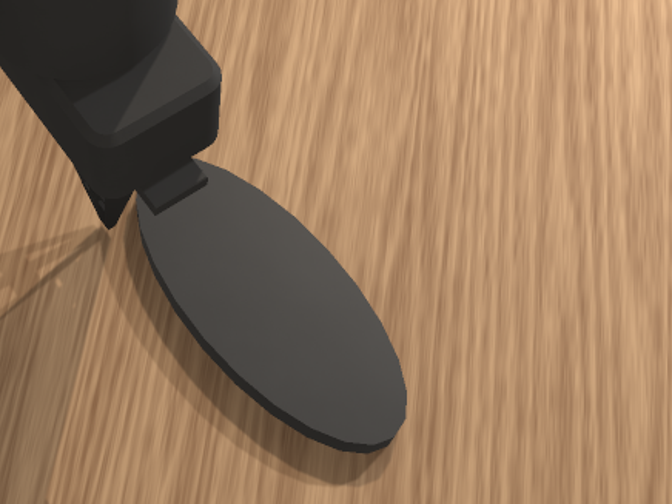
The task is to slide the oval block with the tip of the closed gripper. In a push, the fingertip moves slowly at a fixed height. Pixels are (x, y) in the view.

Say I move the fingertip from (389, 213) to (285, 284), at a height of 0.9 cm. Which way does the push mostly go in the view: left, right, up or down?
left

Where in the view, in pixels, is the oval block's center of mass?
(265, 298)

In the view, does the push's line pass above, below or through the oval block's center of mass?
Through it

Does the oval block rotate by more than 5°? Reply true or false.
false
